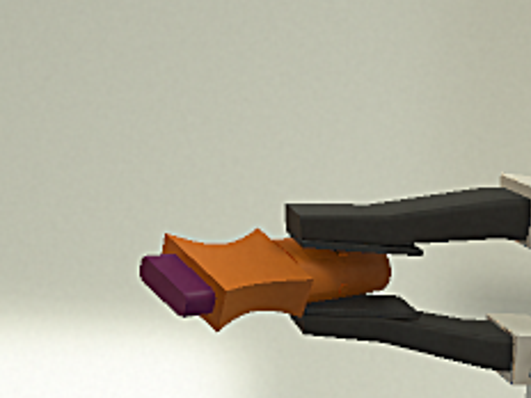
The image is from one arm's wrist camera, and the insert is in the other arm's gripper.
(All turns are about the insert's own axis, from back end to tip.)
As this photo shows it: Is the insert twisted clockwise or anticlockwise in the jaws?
Clockwise
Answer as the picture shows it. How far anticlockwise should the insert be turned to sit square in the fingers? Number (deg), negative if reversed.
+24
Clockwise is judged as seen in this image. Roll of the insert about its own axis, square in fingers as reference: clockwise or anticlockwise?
Clockwise
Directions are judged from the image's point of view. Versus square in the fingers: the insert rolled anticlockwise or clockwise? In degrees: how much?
Clockwise, 24 degrees
